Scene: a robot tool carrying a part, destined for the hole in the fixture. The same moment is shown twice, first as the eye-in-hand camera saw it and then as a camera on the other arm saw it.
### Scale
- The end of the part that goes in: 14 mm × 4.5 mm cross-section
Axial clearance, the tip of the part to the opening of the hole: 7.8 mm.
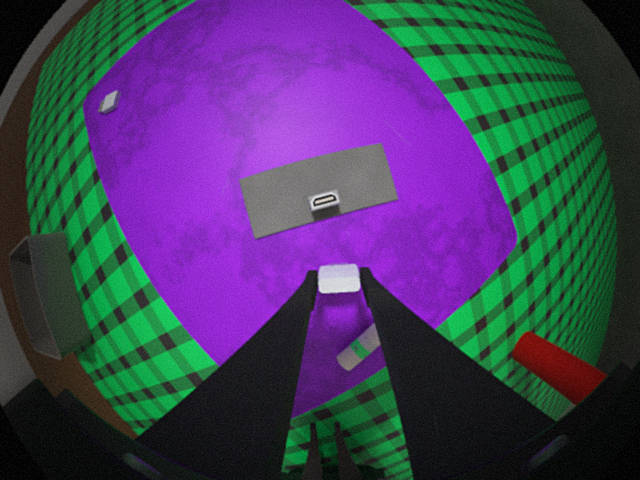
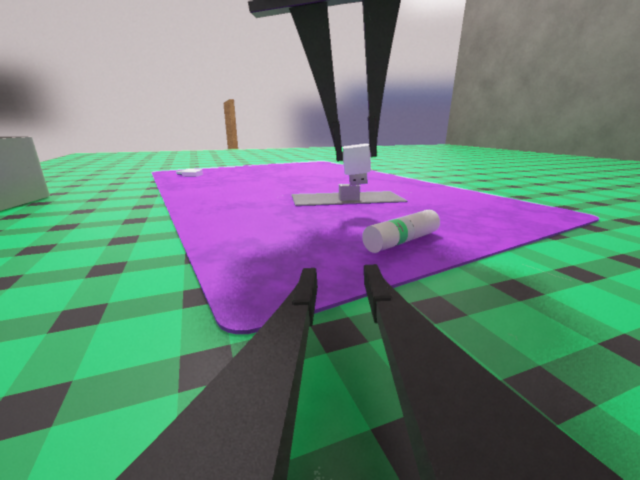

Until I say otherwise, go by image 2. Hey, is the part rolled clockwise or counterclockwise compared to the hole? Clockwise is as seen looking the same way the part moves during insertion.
Clockwise

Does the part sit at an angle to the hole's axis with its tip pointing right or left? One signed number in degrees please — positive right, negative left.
7

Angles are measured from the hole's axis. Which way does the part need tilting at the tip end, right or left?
Left

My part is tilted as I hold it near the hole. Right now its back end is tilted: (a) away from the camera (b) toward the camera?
b

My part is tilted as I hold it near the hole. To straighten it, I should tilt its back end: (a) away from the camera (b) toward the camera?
a

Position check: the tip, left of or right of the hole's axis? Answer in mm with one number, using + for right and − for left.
7

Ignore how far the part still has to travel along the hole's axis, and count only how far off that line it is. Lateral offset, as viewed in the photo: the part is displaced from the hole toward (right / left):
Right

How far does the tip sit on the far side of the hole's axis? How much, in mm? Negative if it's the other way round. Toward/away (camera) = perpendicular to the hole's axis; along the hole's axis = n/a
-39

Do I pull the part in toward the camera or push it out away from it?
Push it out away from the camera, 39 mm.
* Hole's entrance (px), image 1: x=324, y=199
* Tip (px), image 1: x=338, y=266
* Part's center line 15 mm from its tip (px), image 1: x=338, y=275
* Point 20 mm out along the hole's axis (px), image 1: x=327, y=195
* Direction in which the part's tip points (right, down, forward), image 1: [0.04, -0.22, 0.97]
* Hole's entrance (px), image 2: x=349, y=184
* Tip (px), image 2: x=358, y=184
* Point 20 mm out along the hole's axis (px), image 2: x=350, y=161
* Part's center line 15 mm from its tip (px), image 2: x=357, y=164
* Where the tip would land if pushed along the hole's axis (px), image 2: x=358, y=194
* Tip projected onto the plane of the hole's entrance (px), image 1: x=336, y=264
